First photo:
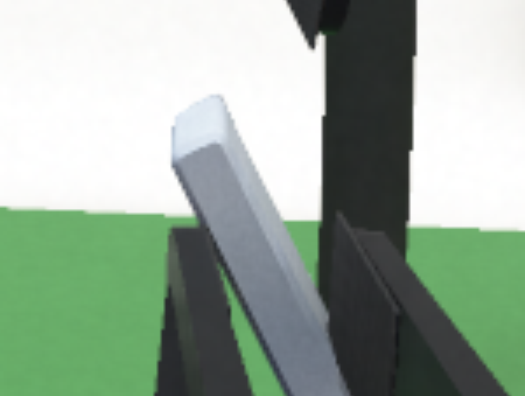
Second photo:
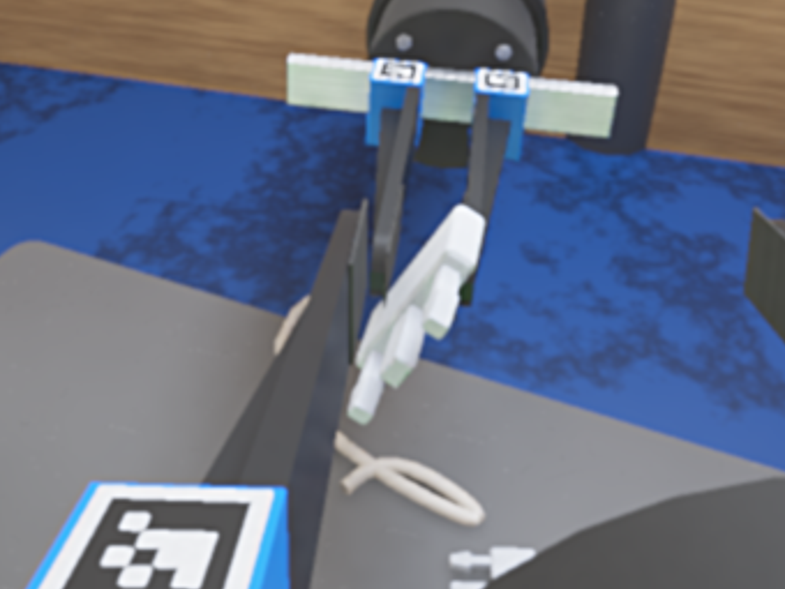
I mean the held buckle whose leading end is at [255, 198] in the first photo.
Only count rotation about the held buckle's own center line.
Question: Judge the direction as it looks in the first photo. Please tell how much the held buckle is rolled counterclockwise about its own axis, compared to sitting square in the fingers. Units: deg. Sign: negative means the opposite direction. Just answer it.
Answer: +28
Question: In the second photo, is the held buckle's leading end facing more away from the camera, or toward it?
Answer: Toward
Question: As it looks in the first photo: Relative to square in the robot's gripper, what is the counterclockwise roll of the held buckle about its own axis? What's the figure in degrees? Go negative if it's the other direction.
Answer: +28
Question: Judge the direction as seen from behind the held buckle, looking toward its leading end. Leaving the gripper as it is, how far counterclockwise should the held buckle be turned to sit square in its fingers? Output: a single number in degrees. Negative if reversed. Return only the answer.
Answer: -28
